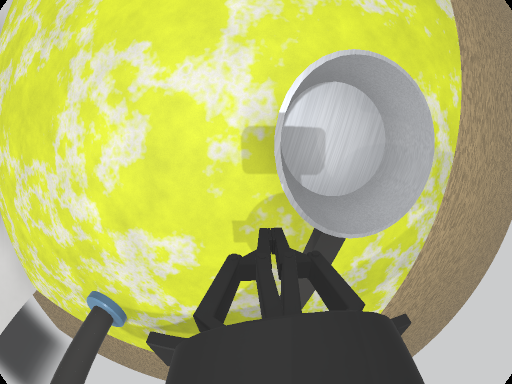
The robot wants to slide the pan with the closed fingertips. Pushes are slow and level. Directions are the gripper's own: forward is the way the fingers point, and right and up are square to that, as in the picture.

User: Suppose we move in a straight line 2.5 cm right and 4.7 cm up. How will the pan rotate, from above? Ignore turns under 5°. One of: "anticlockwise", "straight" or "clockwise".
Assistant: clockwise

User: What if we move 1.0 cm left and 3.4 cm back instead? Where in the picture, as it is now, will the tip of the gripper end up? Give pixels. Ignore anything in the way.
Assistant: [256, 267]

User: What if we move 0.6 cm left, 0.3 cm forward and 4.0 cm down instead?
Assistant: [262, 273]

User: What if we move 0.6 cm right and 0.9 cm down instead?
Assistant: [277, 245]

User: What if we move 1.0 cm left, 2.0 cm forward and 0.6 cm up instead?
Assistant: [256, 214]

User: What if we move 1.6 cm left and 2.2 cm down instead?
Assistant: [248, 259]

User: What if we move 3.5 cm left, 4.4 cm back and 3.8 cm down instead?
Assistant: [219, 317]

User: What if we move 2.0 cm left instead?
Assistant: [242, 235]

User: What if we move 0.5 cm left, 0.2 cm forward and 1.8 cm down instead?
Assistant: [263, 253]
